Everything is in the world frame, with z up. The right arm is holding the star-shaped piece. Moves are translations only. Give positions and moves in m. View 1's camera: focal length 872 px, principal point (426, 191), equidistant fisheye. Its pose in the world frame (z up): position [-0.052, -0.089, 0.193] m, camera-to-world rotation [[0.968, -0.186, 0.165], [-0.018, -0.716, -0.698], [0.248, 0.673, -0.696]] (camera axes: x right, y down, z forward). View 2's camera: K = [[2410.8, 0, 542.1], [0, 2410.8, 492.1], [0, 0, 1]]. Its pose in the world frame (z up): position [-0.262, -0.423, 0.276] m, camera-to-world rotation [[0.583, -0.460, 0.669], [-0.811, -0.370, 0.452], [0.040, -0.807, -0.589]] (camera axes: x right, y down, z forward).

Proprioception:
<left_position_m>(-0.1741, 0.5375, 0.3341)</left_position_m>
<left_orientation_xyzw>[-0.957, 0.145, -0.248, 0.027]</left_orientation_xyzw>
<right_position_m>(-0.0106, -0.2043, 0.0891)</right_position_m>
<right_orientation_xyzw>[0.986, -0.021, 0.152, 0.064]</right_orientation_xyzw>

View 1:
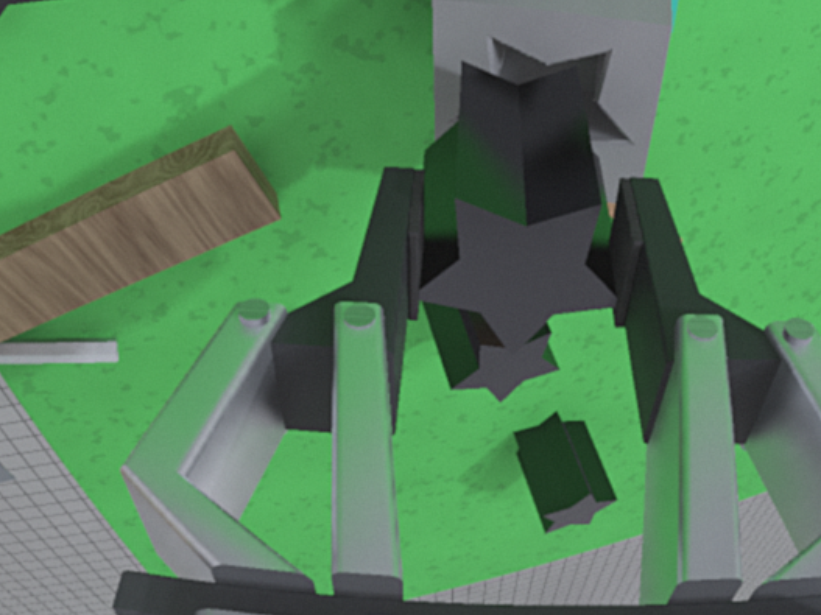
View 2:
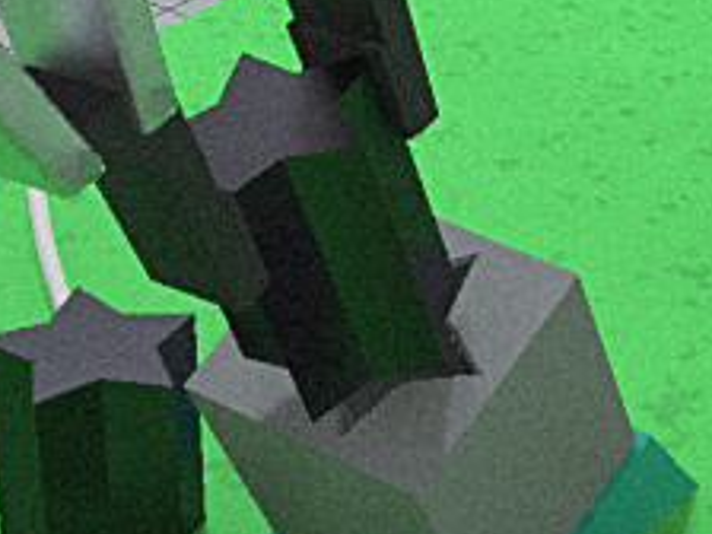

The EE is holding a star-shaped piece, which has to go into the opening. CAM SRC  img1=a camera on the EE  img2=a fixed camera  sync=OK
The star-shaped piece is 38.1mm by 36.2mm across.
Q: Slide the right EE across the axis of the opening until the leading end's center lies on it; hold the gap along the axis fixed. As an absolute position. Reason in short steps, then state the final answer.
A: Now at (-0.0106, -0.2043, 0.0891)
Move by (0.0050, 0.0016, 0.0024)
x: -0.0106 + 0.0050 = -0.0056
y: -0.2043 + 0.0016 = -0.2027
z: 0.0891 + 0.0024 = 0.0915
So: (-0.0056, -0.2027, 0.0915)
